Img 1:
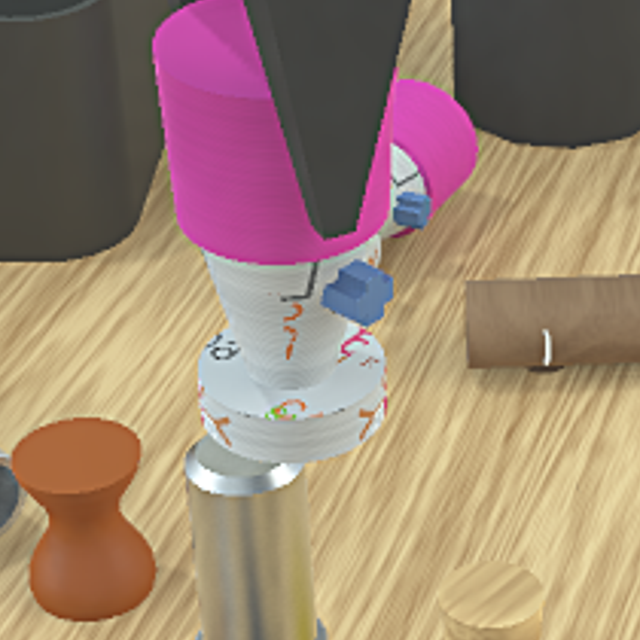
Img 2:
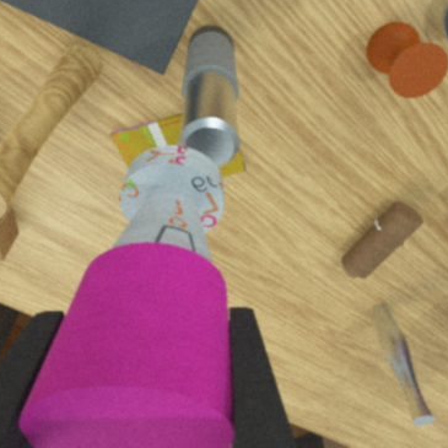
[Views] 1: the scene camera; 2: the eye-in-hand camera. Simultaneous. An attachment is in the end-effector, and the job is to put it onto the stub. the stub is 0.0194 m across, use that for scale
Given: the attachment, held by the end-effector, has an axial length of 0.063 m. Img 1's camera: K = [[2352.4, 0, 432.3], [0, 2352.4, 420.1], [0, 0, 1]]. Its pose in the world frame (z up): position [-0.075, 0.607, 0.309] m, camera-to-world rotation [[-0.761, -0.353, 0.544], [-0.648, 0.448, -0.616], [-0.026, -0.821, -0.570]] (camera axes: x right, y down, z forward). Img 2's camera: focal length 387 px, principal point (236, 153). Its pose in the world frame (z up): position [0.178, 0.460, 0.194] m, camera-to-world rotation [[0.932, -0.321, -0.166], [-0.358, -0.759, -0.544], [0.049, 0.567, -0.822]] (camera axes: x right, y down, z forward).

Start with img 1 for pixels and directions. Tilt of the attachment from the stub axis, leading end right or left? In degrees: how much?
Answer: Left, 1°

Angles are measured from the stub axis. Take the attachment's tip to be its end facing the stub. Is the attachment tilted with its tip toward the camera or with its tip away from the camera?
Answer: It's tilted 2° with its tip away from the camera.

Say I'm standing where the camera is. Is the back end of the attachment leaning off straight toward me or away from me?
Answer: Toward

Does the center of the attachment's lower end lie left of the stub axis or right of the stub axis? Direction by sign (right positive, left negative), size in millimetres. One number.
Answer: 8.3

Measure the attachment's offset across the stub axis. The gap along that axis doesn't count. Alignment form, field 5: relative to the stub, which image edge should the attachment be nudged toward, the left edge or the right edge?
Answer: Left edge

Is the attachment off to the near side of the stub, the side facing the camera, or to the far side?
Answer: near

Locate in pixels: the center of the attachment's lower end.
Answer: (293, 408)

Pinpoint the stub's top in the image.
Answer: (243, 449)

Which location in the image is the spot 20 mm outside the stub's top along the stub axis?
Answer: (234, 343)

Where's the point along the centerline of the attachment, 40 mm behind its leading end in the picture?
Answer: (282, 184)

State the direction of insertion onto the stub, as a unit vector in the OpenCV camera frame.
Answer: [0.03, 0.82, 0.57]

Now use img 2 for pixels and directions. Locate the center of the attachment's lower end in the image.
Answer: (175, 185)

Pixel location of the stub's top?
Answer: (209, 148)

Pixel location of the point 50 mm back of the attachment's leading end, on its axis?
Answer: (144, 354)

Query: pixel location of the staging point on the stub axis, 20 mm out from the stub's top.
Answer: (208, 188)

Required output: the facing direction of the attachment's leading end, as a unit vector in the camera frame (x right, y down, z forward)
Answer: [-0.01, -0.57, 0.82]

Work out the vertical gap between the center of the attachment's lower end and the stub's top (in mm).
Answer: 12.1 mm

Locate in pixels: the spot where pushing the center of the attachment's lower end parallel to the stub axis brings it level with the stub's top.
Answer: (178, 161)

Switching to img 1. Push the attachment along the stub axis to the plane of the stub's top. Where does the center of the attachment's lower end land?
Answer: (298, 472)
